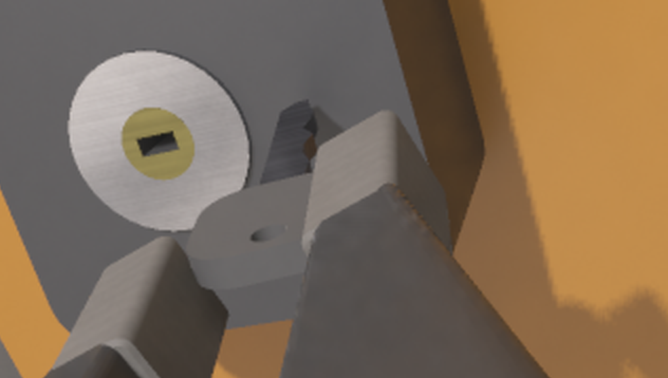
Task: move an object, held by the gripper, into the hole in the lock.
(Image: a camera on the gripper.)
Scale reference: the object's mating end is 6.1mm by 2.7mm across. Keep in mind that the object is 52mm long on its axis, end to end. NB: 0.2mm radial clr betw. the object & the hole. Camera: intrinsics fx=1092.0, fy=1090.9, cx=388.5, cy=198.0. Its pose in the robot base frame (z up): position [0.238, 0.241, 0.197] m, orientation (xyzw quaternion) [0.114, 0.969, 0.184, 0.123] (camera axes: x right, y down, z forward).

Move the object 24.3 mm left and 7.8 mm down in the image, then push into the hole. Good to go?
Not yet. Swing the object's back end 11 deg left, pivoting on its tip. Then make that move, and push it straight in.
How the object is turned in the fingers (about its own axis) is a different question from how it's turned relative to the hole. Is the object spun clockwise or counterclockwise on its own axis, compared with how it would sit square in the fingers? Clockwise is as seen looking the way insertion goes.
Clockwise
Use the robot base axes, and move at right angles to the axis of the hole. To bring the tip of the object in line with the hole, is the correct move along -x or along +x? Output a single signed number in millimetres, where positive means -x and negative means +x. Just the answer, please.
-25.5
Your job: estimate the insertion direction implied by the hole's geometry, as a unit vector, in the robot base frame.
[0.00, 0.00, -1.00]
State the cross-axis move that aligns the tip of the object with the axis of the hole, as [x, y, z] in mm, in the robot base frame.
[25.5, 0.9, 0.0]
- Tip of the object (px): x=304, y=109
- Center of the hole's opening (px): x=157, y=144
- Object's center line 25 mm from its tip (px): x=290, y=170
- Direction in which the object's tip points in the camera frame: [0.00, -0.39, 0.92]
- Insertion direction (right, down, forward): [0.20, -0.38, 0.90]
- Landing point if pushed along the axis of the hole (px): x=307, y=106
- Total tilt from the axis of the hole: 11 deg
